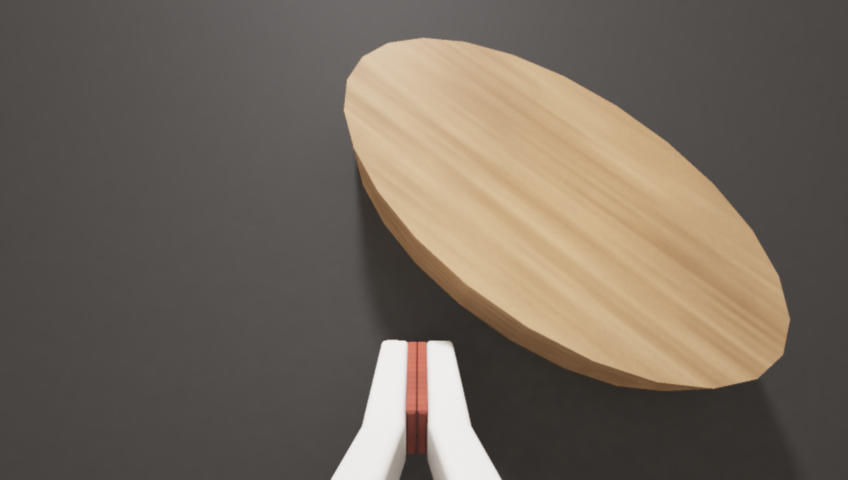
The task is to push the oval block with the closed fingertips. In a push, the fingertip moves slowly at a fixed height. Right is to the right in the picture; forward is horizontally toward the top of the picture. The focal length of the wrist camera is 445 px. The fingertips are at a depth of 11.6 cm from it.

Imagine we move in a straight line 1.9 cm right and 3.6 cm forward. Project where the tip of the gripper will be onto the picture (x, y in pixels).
[482, 232]

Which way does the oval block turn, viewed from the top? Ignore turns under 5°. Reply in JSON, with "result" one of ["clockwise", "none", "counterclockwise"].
{"result": "clockwise"}
